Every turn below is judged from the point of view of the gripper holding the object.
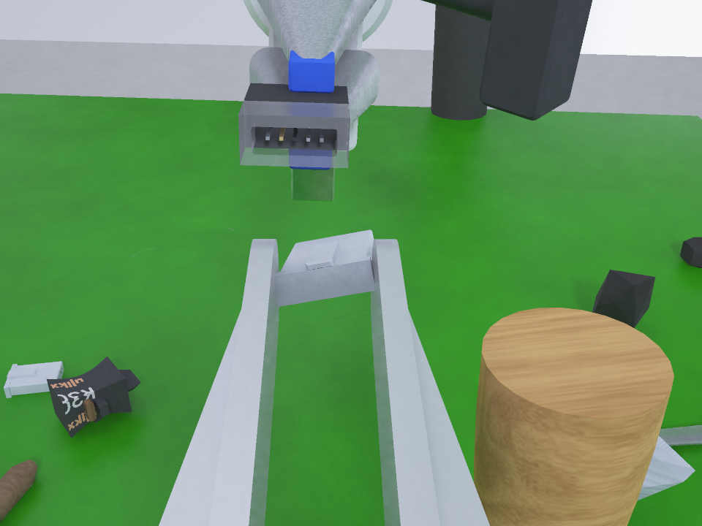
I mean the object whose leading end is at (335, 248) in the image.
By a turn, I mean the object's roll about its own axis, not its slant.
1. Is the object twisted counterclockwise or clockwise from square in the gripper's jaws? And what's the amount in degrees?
counterclockwise, 12 degrees
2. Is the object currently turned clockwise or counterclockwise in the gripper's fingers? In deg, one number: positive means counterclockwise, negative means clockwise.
+12
